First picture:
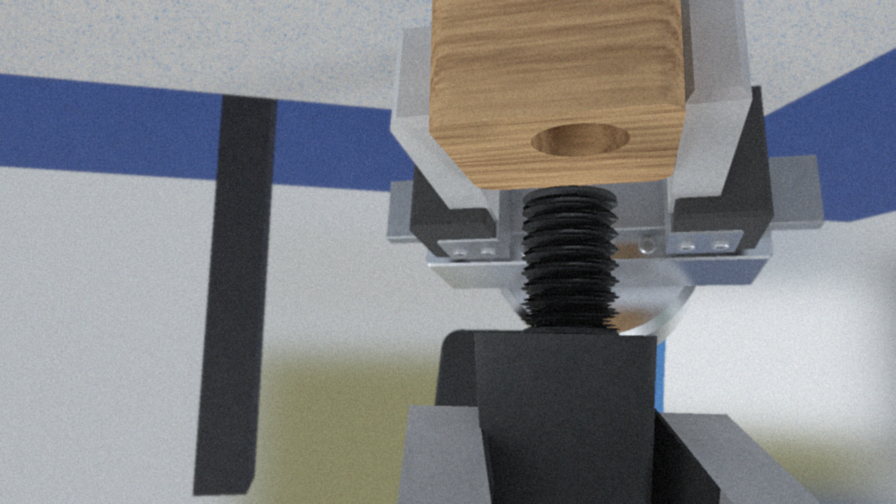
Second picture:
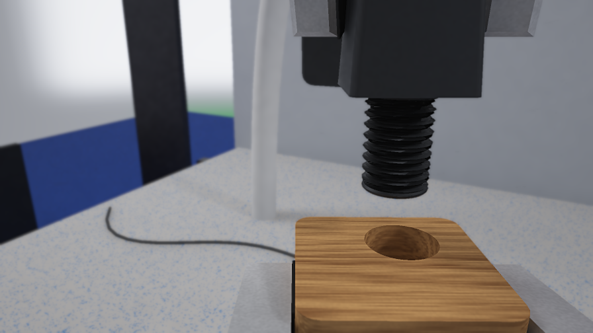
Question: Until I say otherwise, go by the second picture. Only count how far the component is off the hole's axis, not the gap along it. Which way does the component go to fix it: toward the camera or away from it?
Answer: Toward the camera, 4.6 mm.
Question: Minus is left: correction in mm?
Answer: 2.8 mm
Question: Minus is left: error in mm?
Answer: -2.8 mm
